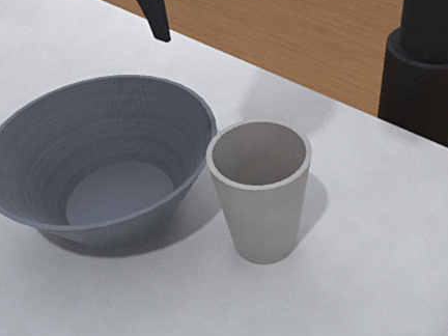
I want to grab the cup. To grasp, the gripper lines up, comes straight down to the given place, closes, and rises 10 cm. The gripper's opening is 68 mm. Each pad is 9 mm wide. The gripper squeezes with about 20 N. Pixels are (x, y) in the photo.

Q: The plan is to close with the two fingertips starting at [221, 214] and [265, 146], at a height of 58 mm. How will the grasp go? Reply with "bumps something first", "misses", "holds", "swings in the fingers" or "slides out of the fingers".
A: holds
